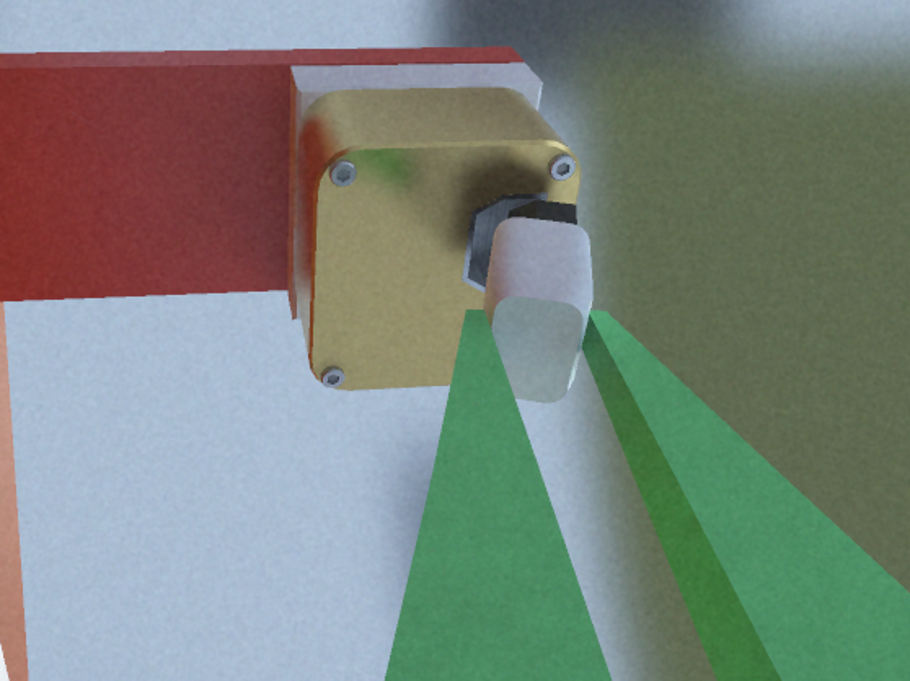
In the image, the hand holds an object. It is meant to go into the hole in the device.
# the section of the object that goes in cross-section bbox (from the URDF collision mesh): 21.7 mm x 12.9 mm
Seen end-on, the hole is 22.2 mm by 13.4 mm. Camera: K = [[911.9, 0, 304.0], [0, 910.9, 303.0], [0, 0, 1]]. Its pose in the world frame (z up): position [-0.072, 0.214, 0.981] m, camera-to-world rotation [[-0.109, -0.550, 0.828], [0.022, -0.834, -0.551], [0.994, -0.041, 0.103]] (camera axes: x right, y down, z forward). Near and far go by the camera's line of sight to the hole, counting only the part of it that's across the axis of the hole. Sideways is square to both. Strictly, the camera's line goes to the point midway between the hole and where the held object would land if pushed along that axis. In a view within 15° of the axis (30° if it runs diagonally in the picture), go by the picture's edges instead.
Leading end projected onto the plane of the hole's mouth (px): (528, 236)
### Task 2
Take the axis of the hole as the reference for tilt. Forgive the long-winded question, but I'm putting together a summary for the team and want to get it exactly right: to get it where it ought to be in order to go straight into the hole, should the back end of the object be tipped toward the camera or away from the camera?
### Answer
Away
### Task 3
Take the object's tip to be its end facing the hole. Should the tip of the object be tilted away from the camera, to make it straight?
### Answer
No
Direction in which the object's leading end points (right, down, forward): [0.22, -0.53, 0.82]
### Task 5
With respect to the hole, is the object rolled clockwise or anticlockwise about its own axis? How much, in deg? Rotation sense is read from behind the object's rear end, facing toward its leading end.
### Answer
0 degrees
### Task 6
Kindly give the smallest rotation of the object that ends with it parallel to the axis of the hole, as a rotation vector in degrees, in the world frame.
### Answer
[0, 19, 0]
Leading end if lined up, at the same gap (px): (508, 255)
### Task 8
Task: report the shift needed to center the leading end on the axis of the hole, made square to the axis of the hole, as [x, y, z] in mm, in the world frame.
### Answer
[0.0, -2.0, -5.5]
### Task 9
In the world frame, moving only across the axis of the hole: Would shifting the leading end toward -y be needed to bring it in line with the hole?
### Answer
Yes
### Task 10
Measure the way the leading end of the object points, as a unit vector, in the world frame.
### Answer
[0.95, 0.00, 0.33]
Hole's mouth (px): (502, 245)
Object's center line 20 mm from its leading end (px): (533, 296)
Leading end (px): (534, 246)
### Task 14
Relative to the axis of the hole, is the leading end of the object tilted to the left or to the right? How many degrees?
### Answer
16 degrees right
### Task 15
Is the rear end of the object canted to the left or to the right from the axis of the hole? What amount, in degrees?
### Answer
16 degrees left
